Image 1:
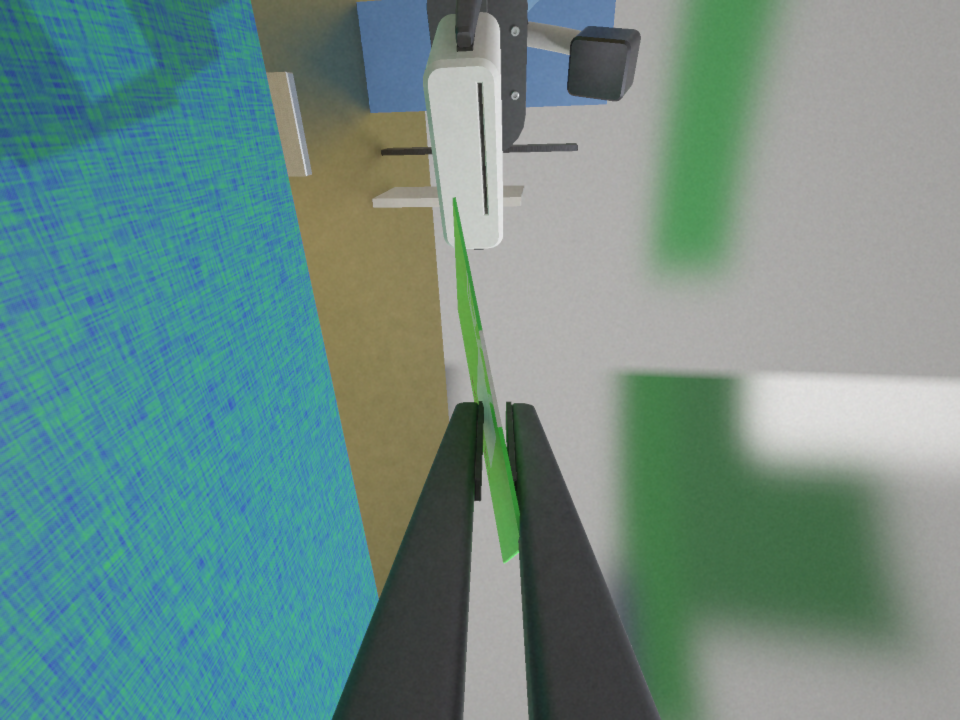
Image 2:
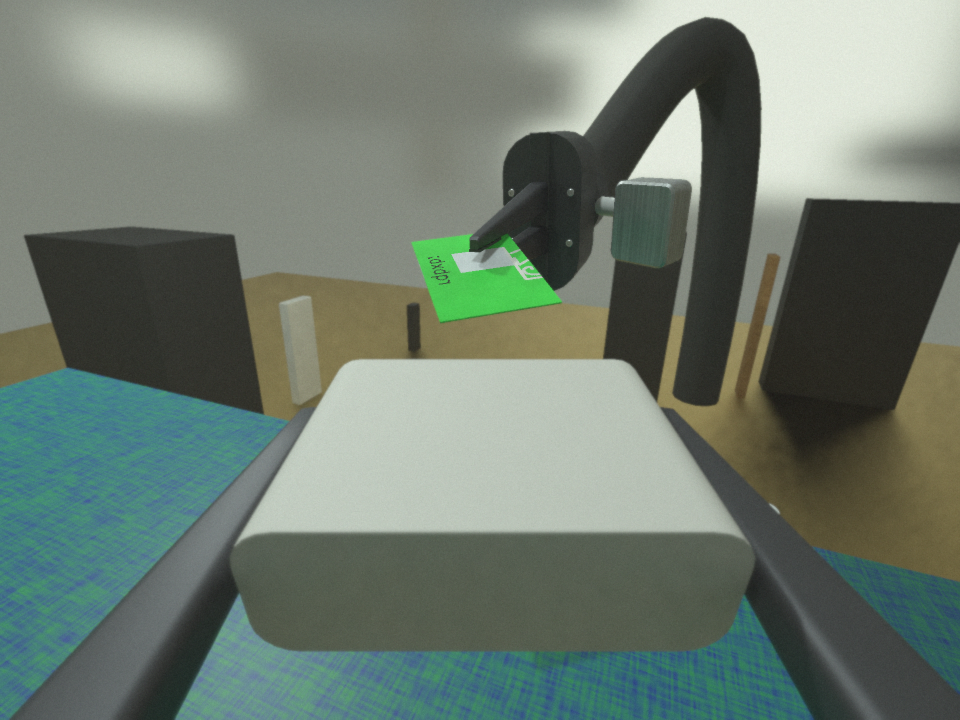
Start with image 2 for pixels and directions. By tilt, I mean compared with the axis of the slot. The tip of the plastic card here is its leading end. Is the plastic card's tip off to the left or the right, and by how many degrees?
The right, 13°

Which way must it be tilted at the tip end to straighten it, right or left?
left

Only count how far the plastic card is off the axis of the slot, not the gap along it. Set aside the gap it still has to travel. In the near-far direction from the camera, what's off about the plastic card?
It's too far from the camera.

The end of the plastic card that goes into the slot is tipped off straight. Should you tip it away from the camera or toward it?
toward

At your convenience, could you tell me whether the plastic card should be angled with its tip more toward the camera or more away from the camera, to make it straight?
Toward

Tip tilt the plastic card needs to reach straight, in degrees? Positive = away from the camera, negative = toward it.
-13°
